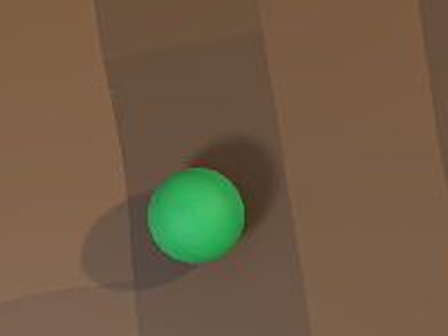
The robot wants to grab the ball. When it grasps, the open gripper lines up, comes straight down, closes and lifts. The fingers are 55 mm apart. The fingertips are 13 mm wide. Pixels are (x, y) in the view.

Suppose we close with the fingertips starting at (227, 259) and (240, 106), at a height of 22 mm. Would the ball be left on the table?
Yes
